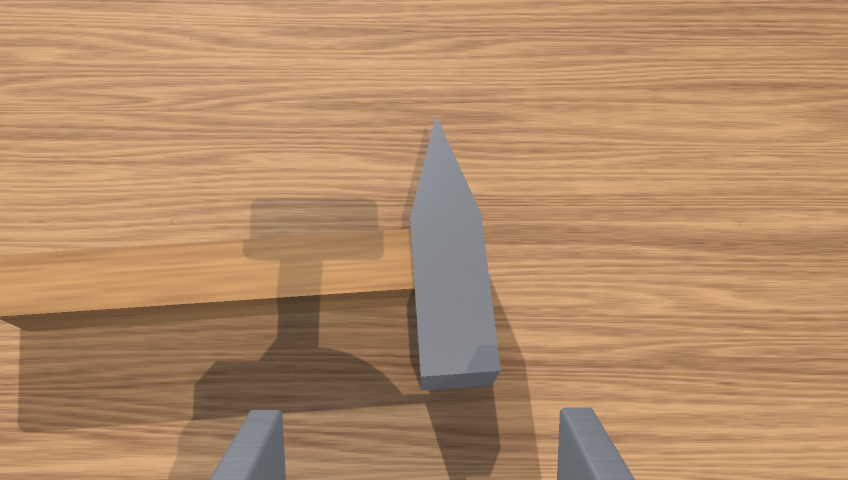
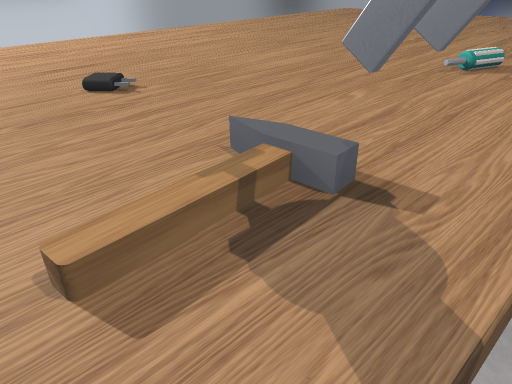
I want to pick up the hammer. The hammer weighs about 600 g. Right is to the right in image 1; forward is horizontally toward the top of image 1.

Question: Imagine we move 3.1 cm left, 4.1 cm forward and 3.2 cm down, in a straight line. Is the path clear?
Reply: Yes.

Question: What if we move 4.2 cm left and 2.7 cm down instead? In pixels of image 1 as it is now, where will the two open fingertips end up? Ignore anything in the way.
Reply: [149, 457] and [380, 456]

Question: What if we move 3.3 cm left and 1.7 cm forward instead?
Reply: [152, 375] and [411, 373]

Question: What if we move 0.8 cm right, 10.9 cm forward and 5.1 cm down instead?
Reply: [360, 158] and [523, 157]
